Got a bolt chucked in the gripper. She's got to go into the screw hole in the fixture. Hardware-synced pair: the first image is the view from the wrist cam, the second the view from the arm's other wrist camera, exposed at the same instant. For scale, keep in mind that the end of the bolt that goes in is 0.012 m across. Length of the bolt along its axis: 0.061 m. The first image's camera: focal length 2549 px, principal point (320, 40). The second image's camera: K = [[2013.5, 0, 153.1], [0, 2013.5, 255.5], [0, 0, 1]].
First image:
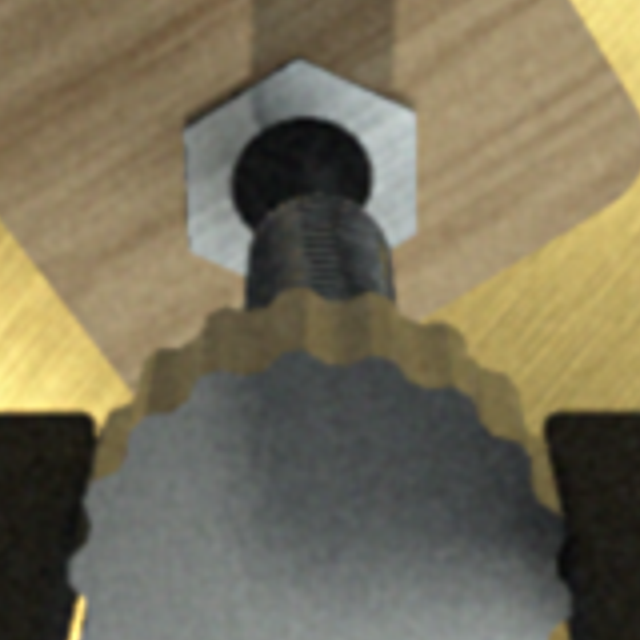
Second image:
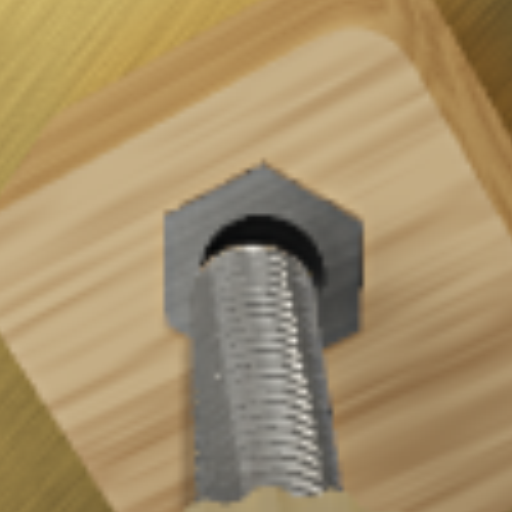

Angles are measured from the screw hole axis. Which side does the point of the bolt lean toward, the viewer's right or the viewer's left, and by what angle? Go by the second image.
The viewer's left, 10°
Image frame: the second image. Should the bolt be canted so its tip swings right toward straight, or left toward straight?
Right
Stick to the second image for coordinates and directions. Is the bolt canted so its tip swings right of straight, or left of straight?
Left
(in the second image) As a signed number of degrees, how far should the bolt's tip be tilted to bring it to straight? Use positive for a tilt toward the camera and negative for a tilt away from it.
-7°
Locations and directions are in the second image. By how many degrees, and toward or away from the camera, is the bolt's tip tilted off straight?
7 degrees, toward the camera.
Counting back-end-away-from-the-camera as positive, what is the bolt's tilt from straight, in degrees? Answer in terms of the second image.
7 degrees
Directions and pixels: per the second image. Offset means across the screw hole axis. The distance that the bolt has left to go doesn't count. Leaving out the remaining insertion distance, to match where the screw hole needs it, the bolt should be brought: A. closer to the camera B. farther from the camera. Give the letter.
B
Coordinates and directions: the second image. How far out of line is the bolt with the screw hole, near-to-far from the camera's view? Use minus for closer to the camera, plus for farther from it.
-1.8 mm
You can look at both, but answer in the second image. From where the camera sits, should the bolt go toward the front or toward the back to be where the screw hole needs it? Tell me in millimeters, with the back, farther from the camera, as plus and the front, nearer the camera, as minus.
+1.8 mm
